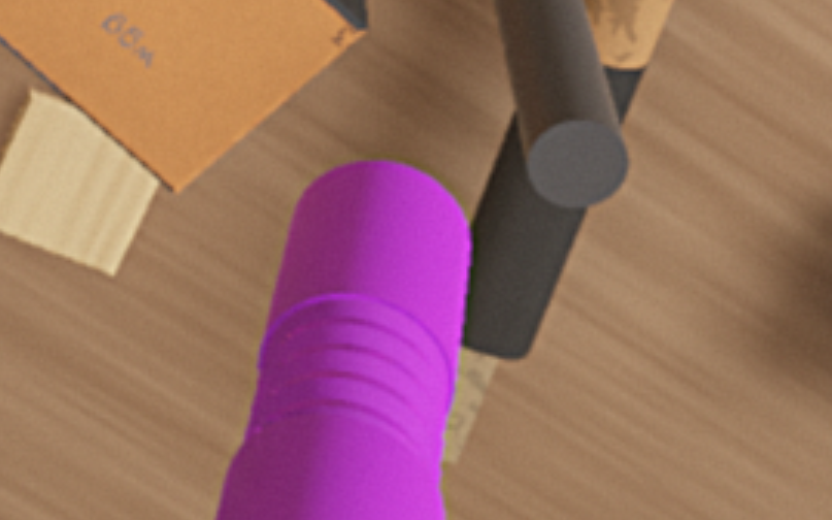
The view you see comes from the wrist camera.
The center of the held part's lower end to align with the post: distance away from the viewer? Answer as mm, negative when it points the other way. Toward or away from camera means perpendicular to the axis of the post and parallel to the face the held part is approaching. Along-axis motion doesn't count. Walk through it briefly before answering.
Leading end at [379, 235], post at [578, 164]
Gap along the axis ≈ 12.7 mm
Pushed straight on, it lands at [370, 129]
Its miss has a component of 64.1 px toward the viewer
Scale that way ≈ 12.87 px/mm
Offset = 64.1 / 12.87 = 5.0 mm
=> 5.0
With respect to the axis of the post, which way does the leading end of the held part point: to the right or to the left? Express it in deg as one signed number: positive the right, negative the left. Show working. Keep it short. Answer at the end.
Leading end at [379, 235]
20 mm back along its center line: [343, 445]
If it were straight, that would be at [397, 446]
The difference has a component of 54.0 px to the left
At about 18.51 px/mm, that's 54.0 / 18.51 = 2.9 mm
Its tail end leans asin(2.9 / 20) = 8° that way, so its leading end points to the right
=> 8
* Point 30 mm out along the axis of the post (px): [650, 457]
